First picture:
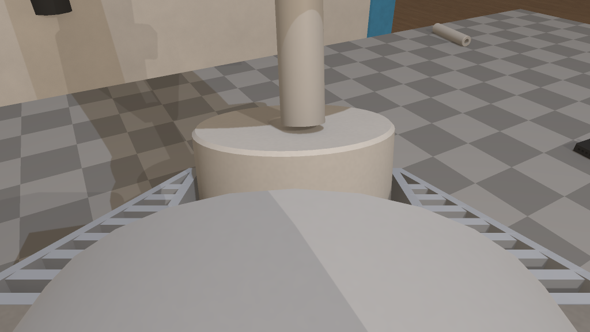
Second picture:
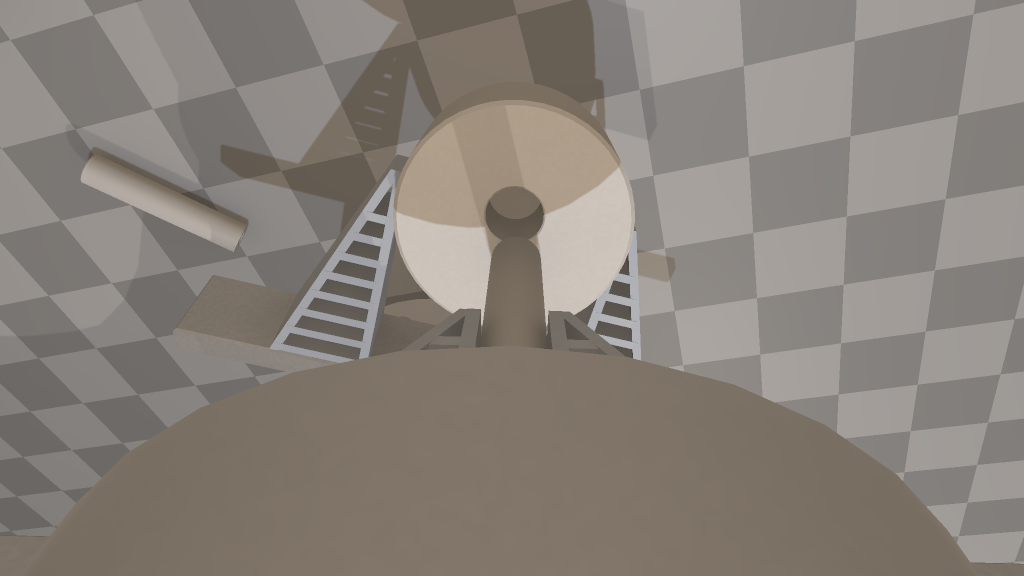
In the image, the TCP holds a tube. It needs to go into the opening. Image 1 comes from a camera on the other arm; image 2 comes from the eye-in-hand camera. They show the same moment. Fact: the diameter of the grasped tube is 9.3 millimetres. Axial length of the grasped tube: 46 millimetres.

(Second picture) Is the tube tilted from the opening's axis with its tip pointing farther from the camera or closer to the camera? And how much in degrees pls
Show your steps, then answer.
Tip at [516, 260]
30 mm back along its center line: [514, 330]
If it were straight, that would be at [513, 338]
The difference has a component of 8.9 px closer to the camera
At about 6.06 px/mm, that's 8.9 / 6.06 = 1.5 mm
Its tail end leans asin(1.5 / 30) = 3° that way, so its tip points farther from the camera
=> Farther, 3°
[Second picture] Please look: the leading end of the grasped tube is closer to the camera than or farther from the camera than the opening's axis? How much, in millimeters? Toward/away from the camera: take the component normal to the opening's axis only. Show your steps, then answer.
The second picture: tip at [516, 260], opening at [514, 216]
The first picture: tip at [302, 122], opening at [291, 120]
Let g be the gap along the axis, d the offset away from the second picture's camera, and s the offset to the right in the second picture
s ≈ 0.6 mm
In the second picture it looks 8.2 mm out along the axis: 0.32 g + 0.95 d - 0.01 s = 8.2
In the first picture it looks -0.4 mm out along the axis: 0.97 g - 0.22 d + 0.05 s = -0.4
Solving: g = 1.4 mm, d = 8.2 mm
=> Farther, 8.2 mm
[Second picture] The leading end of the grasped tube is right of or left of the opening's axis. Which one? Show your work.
Tip at [516, 260], opening at [514, 216]
Gap along the axis ≈ 1.4 mm
Pushed straight in, it lands at [516, 257]
Its miss has a component of 3.3 px right
Scale that way ≈ 5.4 px/mm
Offset = 3.3 / 5.4 = 0.6 mm
=> Right
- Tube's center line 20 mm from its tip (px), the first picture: [299, 20]
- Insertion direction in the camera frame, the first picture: [0.03, 0.94, 0.33]
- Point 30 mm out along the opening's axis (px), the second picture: [511, 283]
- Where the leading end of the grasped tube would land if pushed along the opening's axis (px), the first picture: [303, 128]
